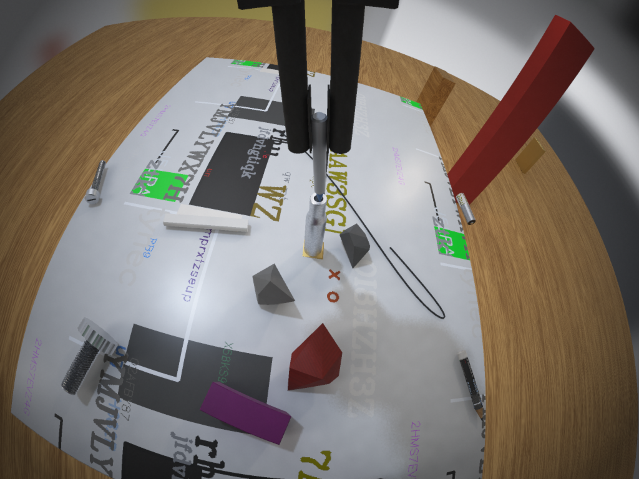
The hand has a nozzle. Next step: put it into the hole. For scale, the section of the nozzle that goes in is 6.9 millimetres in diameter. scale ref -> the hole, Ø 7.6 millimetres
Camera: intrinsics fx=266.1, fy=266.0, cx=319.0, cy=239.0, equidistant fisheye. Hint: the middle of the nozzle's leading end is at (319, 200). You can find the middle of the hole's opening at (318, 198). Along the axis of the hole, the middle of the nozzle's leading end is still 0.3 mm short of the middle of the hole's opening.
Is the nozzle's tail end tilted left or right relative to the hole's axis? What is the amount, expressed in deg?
left, 4°
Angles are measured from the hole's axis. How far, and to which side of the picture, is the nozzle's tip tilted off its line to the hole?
4° to the right
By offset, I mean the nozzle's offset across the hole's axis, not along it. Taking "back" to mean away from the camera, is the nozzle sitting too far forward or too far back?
too far forward
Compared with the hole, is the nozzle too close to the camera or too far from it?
Too close
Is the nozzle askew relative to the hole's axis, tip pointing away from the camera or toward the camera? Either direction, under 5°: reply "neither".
away
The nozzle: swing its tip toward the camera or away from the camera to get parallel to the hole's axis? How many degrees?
toward, 11°
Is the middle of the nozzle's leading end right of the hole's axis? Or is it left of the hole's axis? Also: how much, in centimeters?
right, 0.12 cm
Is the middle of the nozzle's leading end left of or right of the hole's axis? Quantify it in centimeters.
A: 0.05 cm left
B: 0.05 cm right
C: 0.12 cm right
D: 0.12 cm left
C
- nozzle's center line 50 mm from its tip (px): (319, 160)
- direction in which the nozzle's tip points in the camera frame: [0.01, 0.37, 0.93]
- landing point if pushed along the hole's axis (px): (319, 201)
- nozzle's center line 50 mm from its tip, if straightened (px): (326, 150)
